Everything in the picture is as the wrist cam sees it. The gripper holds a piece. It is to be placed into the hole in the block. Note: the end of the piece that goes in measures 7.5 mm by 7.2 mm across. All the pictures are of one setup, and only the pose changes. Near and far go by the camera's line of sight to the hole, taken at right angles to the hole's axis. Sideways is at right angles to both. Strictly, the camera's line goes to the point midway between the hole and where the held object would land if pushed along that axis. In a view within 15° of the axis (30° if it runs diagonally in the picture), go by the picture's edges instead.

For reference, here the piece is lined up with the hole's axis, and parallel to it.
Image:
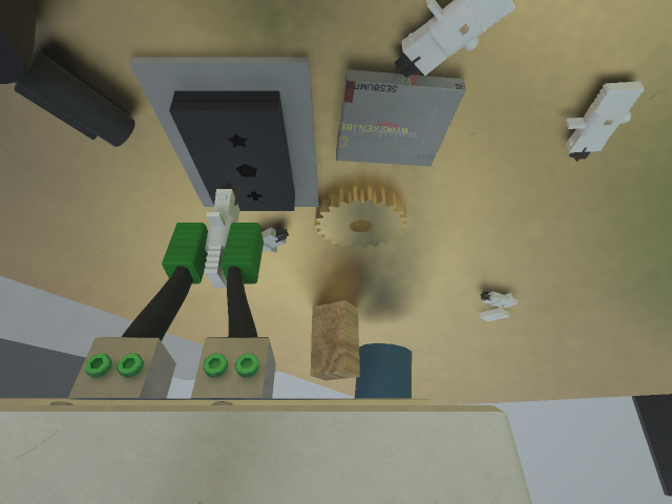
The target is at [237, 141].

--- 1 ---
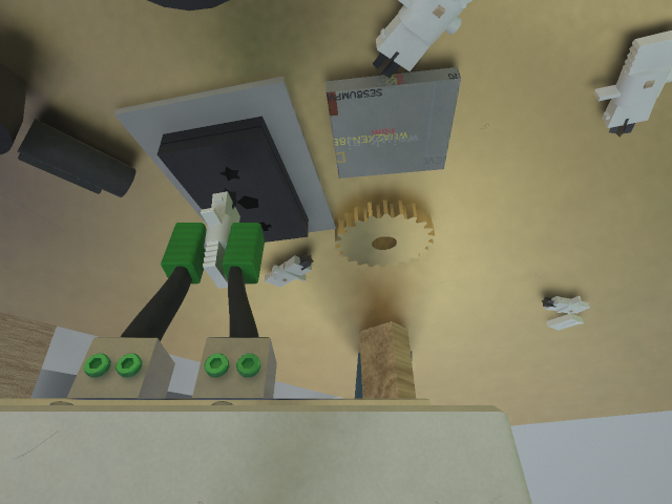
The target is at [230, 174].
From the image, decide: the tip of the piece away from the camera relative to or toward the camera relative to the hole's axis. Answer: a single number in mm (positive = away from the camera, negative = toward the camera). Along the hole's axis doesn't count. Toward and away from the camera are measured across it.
1.3
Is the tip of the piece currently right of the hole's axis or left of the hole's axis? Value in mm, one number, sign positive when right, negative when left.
0.4
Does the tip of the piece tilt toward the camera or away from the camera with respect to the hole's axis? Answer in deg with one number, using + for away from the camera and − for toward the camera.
8
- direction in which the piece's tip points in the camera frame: [-0.07, -0.79, 0.61]
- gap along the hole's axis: 9.7 mm

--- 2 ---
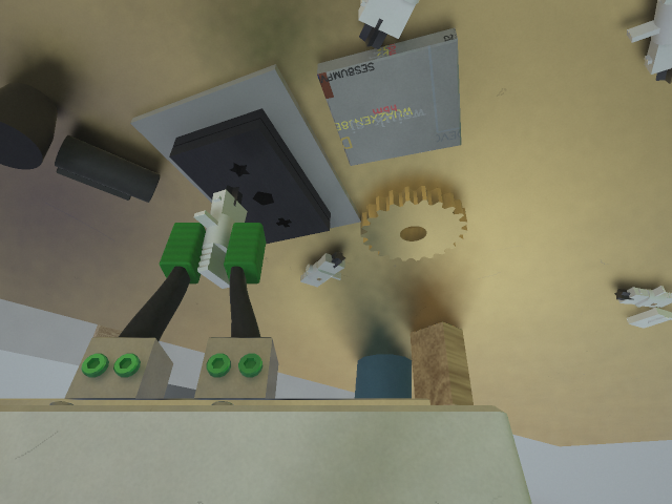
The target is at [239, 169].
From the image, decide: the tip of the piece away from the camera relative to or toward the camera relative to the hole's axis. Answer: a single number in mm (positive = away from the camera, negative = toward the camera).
-1.2
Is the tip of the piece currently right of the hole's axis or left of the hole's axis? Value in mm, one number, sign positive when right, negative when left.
-0.7
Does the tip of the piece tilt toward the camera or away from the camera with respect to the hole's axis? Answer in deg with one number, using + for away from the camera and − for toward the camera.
1
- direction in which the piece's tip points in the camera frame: [0.01, -0.84, 0.54]
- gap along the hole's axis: 12.6 mm

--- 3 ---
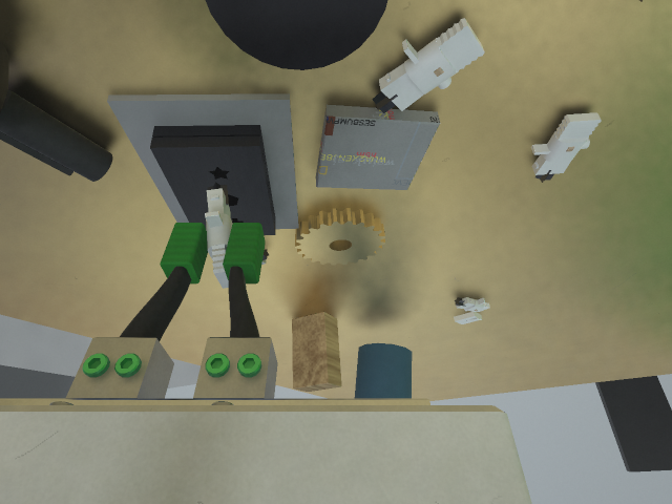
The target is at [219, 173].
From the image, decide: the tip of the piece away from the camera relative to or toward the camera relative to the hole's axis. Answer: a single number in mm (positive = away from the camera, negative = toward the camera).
-7.9
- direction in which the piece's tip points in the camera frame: [-0.19, -0.87, 0.45]
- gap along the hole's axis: 13.3 mm

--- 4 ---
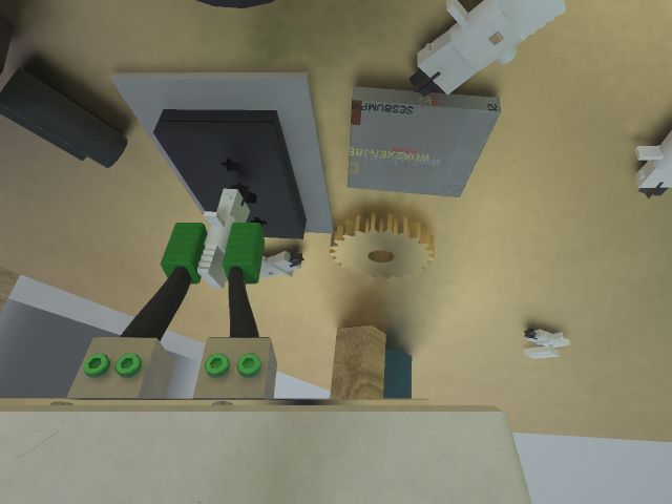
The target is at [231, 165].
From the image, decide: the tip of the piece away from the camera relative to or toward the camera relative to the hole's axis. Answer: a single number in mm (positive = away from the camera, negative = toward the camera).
8.2
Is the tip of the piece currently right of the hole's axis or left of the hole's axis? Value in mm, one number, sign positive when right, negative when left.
5.6
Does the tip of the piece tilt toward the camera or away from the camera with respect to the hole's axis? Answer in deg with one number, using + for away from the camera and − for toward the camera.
-2
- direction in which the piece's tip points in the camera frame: [0.16, -0.88, 0.45]
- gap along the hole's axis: 2.5 mm

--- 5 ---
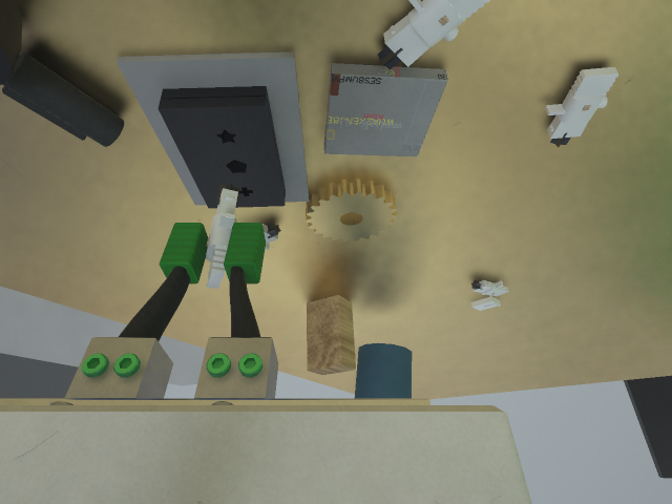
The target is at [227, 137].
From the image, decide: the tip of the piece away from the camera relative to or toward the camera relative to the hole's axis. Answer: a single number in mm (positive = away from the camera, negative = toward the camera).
-1.9
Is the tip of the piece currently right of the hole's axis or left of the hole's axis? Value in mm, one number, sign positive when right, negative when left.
3.0
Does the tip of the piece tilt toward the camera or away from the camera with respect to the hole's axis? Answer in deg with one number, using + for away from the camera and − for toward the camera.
0
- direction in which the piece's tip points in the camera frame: [-0.01, -0.88, 0.48]
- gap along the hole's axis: 27.6 mm

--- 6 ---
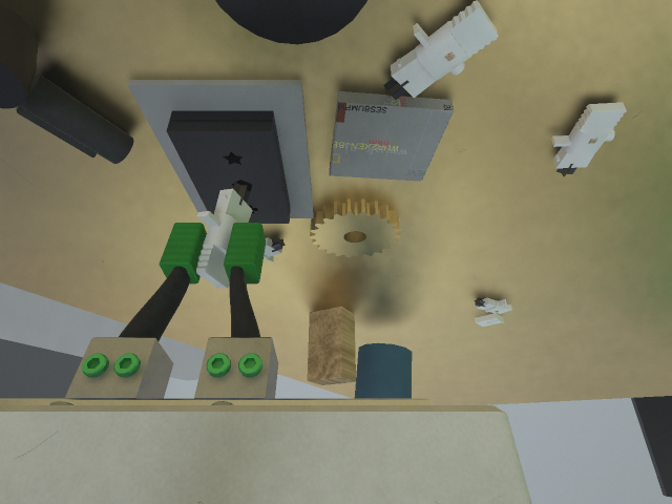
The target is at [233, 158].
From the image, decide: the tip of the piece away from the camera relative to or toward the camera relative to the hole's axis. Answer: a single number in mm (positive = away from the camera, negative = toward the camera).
-9.0
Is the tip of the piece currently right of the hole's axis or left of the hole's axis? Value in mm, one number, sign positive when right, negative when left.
4.6
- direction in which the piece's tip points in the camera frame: [0.14, -0.87, 0.47]
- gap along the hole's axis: 21.1 mm

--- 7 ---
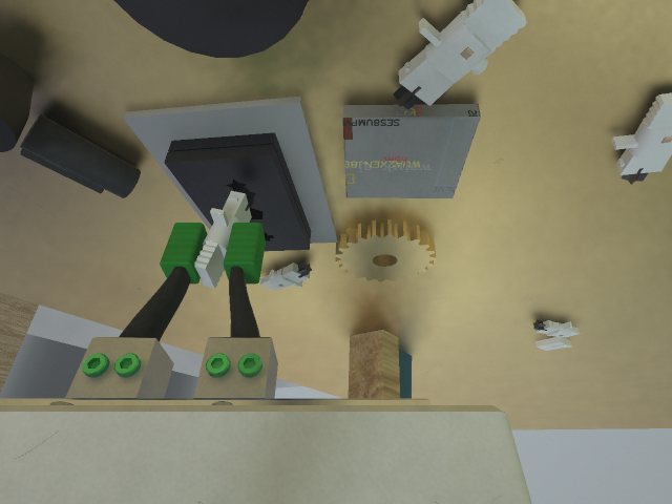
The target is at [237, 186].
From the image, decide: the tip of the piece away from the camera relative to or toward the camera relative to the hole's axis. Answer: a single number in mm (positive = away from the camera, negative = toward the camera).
-1.7
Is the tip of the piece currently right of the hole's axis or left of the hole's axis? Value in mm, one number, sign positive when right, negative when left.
4.2
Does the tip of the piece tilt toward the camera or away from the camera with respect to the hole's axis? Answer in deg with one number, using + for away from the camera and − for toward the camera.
2
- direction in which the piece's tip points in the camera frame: [0.24, -0.80, 0.56]
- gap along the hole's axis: 3.6 mm
